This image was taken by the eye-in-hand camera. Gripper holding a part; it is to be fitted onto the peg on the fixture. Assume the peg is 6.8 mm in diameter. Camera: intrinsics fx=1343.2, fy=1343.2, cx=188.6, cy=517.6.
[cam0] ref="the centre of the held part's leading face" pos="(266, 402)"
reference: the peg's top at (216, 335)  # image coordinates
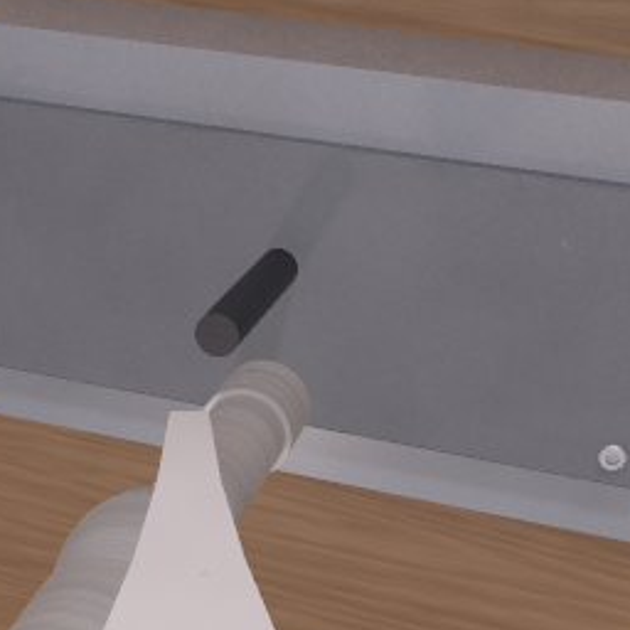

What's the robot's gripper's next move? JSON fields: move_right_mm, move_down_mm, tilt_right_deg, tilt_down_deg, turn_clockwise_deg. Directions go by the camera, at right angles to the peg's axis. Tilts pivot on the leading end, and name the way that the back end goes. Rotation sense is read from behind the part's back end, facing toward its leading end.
{"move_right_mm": -12.2, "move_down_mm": -2.4, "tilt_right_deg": -1, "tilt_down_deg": 0, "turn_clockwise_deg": 0}
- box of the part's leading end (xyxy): [222, 359, 310, 444]
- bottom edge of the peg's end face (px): (216, 357)
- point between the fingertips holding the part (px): (189, 510)
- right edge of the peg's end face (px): (238, 337)
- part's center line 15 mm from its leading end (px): (236, 446)
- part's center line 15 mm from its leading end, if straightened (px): (234, 446)
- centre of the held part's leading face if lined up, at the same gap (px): (180, 375)
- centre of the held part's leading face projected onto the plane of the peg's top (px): (296, 360)
